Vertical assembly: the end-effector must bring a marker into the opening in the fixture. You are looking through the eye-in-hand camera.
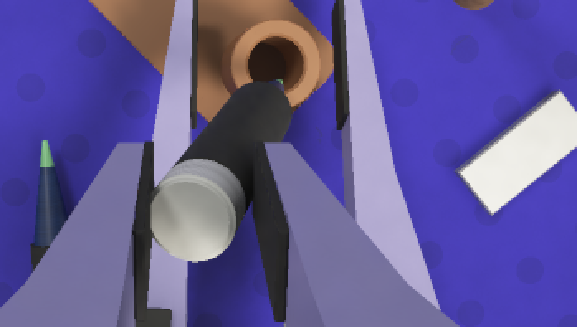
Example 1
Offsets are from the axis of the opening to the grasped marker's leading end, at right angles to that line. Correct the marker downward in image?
No
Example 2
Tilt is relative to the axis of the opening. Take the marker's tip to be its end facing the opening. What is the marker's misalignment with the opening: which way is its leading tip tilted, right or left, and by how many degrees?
Right, 16.4 degrees
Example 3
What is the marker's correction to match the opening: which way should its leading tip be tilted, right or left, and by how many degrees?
Left, 16.4 degrees
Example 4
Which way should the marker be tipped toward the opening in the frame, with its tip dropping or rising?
dropping
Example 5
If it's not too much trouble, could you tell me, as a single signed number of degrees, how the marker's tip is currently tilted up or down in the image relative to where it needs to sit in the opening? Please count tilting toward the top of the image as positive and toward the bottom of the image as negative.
+13.7°
